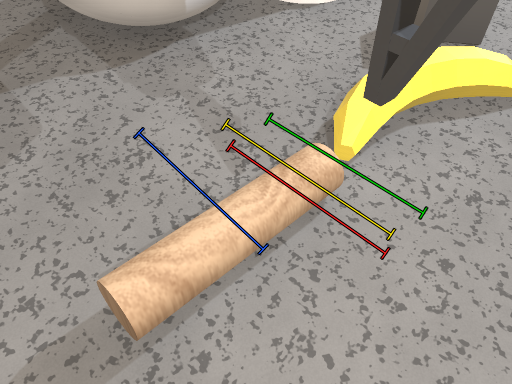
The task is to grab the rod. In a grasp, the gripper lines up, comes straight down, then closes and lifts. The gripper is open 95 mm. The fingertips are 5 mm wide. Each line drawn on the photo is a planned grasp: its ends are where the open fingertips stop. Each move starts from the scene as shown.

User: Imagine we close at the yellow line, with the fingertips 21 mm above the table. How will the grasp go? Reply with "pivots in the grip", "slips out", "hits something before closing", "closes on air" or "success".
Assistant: slips out

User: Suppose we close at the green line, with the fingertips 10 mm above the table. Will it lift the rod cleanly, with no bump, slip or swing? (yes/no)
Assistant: no
